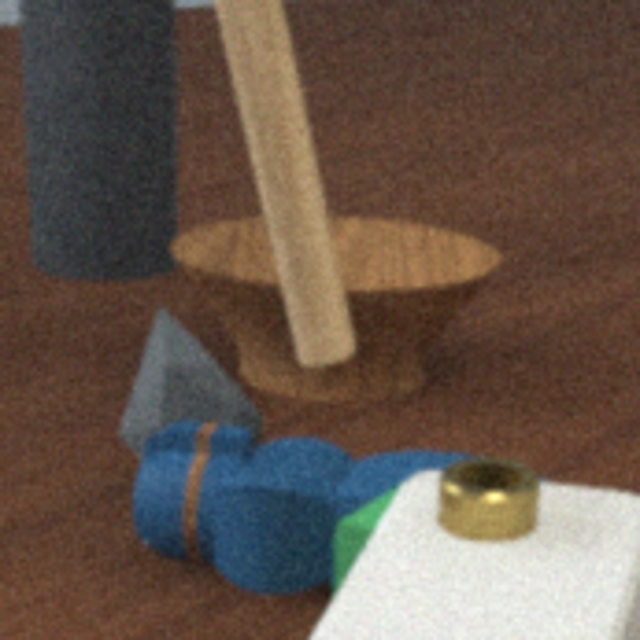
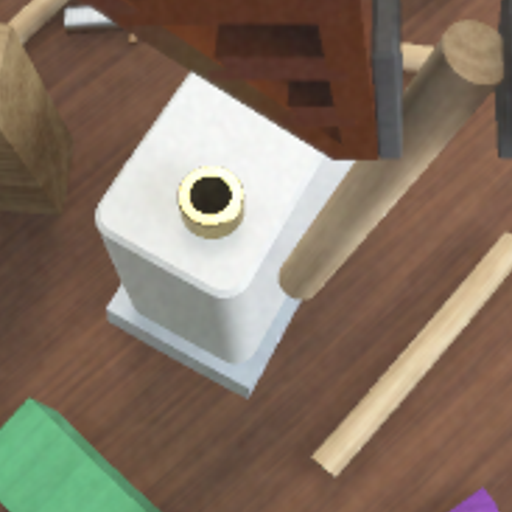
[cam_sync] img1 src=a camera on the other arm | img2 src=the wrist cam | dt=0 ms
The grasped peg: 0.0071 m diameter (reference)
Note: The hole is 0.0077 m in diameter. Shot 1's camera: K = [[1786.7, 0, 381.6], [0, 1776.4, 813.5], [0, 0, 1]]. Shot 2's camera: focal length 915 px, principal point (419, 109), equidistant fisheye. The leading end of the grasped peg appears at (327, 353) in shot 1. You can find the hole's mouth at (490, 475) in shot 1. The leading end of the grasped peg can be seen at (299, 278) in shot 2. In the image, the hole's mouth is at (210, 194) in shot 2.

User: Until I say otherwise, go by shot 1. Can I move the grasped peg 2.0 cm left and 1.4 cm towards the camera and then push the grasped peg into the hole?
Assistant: Not yet. That move goes the wrong way. Swing the grasped peg's back end 12° right, pivoting on its tip. Move the grasped peg 2.0 cm right and 1.4 cm towards the camera. Then push it straight in.
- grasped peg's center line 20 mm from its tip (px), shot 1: (290, 190)
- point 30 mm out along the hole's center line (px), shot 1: (505, 219)
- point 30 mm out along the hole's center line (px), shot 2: (199, 108)
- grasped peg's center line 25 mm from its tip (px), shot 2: (343, 223)
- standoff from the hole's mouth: 0.9 cm
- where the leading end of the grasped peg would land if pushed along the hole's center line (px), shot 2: (298, 297)
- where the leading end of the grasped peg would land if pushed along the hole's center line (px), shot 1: (326, 425)
